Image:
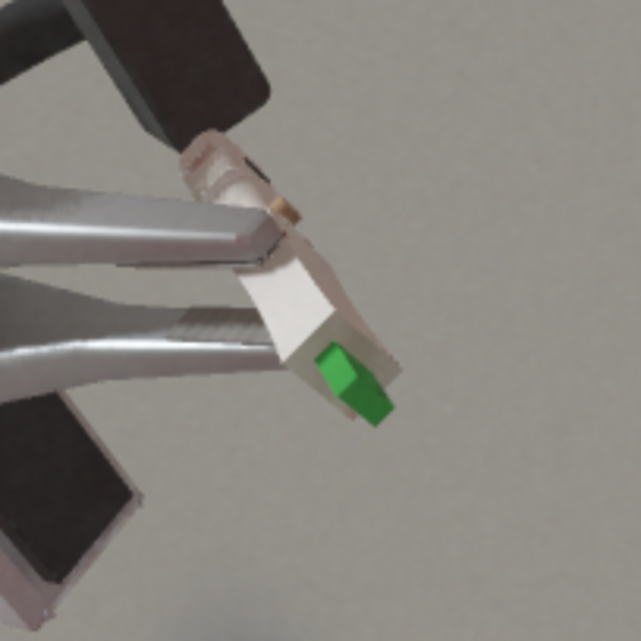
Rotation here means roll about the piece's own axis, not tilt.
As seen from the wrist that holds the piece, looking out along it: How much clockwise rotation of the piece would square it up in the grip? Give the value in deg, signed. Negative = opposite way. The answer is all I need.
-15.9

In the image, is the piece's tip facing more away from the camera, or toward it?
toward

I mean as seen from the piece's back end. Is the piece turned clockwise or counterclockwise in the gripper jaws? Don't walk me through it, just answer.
clockwise
